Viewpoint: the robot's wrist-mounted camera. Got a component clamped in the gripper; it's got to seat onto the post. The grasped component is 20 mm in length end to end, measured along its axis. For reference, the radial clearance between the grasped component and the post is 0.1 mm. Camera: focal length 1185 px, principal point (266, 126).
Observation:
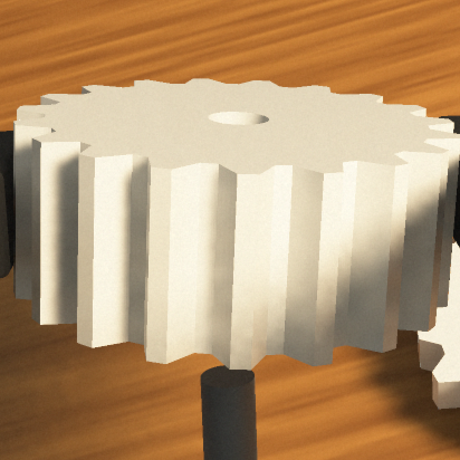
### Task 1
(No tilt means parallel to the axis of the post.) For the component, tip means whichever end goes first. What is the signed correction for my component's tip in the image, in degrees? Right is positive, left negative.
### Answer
4°
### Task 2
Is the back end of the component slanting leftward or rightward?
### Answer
It slants rightward.
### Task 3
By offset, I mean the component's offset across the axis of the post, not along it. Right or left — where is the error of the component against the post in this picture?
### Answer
Right
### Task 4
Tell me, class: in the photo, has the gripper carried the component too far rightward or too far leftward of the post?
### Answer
It has carried it too far rightward.
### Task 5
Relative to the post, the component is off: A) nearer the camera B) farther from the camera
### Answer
A
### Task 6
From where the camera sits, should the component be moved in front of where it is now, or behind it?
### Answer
behind
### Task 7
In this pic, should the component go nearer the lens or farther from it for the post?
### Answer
Farther
